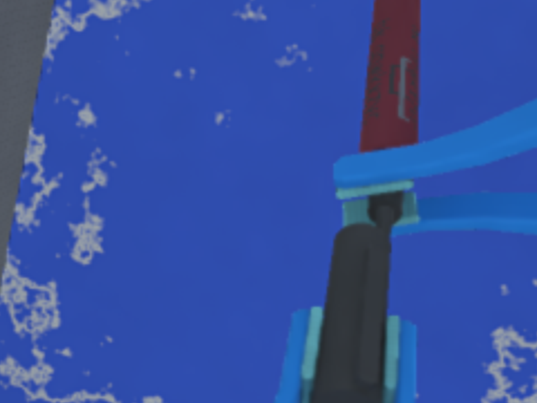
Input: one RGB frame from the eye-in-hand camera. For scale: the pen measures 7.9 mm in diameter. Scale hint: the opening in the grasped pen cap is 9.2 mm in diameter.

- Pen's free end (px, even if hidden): [382, 245]
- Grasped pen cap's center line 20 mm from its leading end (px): [354, 319]
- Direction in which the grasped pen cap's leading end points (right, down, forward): [0.10, -0.56, 0.82]
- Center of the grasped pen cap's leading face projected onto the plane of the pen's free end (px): [362, 242]

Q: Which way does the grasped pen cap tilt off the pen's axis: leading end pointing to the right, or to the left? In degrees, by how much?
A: 1 degree right
